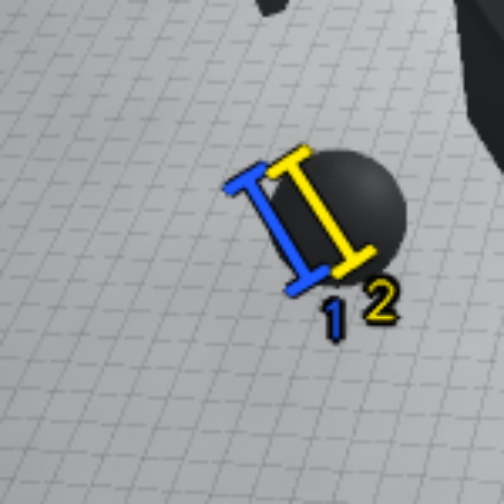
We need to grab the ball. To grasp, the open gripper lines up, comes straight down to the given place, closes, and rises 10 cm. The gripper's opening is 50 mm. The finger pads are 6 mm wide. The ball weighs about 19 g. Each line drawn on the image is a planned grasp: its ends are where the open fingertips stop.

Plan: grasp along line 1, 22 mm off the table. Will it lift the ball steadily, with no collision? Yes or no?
No
